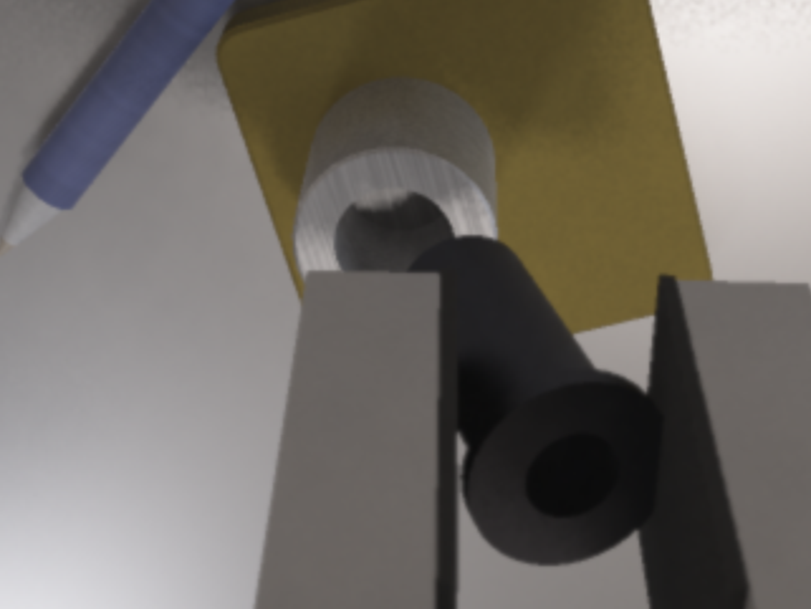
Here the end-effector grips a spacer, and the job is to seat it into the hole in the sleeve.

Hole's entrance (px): (394, 244)
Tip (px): (462, 296)
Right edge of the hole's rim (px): (455, 248)
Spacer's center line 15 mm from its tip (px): (513, 379)
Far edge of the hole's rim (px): (392, 299)
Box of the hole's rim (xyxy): [333, 188, 455, 299]
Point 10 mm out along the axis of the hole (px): (390, 286)
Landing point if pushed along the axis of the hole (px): (464, 193)

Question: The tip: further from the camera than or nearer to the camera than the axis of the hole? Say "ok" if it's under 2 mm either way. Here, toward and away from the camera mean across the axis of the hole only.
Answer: Nearer

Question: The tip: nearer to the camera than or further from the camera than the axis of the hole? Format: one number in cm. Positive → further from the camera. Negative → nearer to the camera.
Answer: -0.62

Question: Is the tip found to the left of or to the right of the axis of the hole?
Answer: Right

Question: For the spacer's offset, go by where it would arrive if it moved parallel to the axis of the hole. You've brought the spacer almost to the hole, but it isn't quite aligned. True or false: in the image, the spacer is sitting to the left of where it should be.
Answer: False

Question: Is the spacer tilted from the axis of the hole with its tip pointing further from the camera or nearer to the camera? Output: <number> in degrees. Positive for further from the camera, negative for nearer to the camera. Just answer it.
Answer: -1

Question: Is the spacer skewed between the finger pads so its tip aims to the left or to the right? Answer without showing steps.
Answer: Left

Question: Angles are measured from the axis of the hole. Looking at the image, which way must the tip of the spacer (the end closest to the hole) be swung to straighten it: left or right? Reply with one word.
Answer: right
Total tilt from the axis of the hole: 17°
